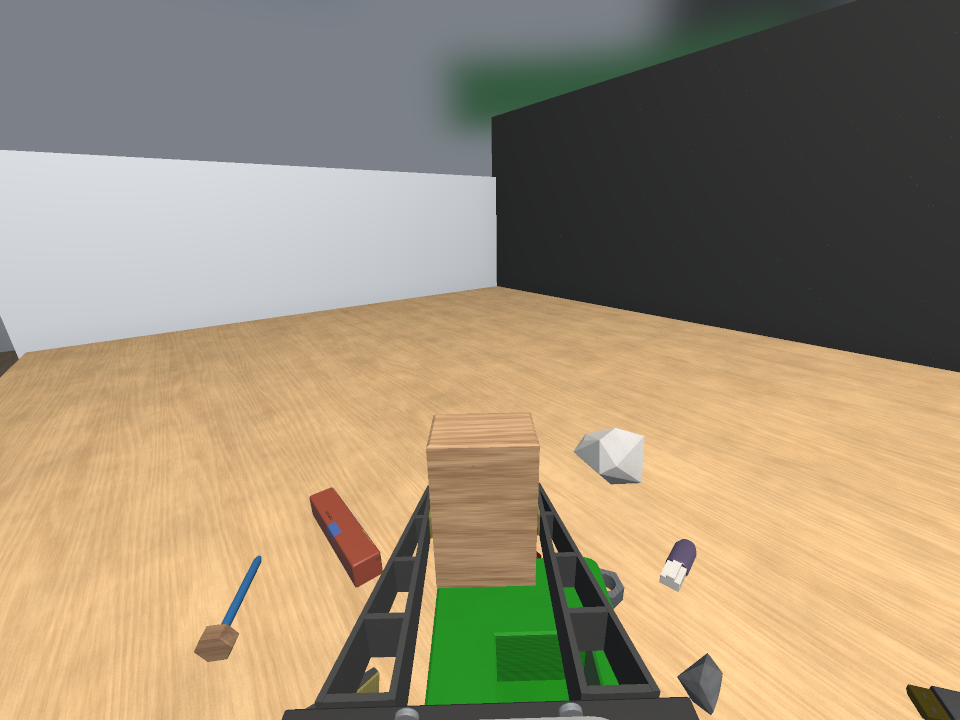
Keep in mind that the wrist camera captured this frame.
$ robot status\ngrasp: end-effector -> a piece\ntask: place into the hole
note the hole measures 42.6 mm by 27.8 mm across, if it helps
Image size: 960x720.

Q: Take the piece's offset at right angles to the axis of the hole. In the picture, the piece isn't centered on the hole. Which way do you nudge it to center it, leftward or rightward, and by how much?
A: Rightward, 26.5 mm
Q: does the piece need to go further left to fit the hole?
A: no
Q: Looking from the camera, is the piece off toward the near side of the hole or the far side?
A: Far side
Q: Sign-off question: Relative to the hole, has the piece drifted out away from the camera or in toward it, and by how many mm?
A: Out away from the camera, 12.4 mm
